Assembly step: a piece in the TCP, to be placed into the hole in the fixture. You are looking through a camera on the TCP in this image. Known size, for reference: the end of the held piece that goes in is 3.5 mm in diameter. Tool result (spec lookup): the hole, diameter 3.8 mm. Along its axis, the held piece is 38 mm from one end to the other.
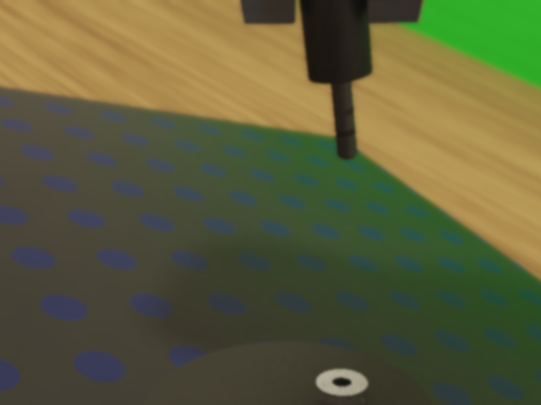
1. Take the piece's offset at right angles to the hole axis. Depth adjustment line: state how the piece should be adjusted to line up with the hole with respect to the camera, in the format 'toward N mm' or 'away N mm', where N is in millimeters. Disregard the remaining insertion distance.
toward 2 mm
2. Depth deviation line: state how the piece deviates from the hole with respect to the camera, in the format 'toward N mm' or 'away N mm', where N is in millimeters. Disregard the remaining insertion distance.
away 2 mm
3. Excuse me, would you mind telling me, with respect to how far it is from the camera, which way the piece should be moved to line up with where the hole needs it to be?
Nearer the camera
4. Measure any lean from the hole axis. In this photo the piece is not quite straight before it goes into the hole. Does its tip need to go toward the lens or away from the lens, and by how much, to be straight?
Toward the lens, 8°
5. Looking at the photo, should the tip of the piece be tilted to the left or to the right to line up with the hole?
To the left.
